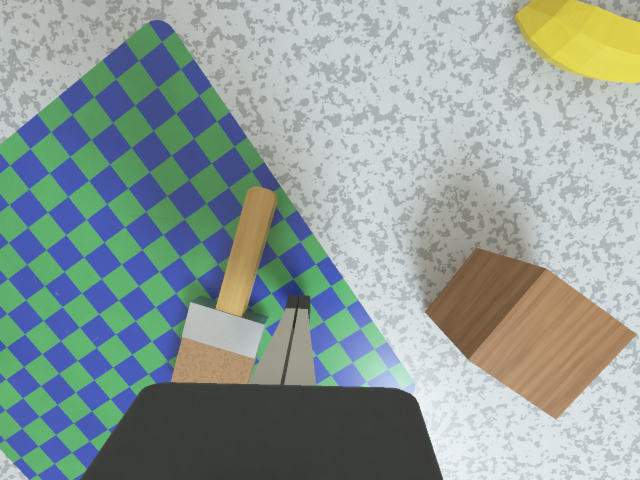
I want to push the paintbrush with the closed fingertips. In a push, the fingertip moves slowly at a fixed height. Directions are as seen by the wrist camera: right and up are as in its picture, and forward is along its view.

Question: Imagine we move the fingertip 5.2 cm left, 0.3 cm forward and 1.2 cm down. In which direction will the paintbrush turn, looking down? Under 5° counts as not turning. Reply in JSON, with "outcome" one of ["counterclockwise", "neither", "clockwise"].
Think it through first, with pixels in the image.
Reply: The push goes from [299, 303] to [224, 318].
In the image, it goes mostly left.
The center of mass is at [228, 319].
The push's line passes through the center of mass.
Pushing left, through the center of mass, slides it with almost no turn.
Answer: {"outcome": "neither"}
